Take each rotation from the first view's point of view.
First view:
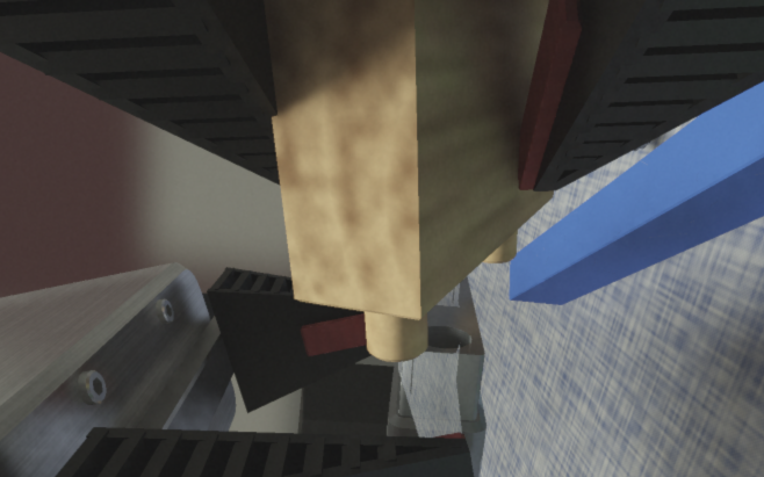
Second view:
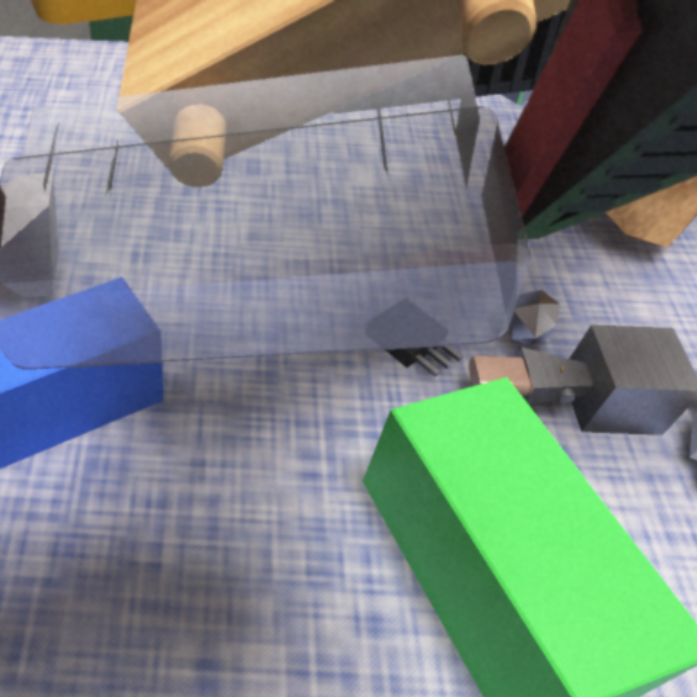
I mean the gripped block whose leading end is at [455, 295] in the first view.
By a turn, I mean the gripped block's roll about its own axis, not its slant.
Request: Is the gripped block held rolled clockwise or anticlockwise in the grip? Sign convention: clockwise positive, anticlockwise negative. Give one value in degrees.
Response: 23

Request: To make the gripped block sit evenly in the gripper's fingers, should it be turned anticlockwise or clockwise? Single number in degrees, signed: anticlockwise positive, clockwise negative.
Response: 23
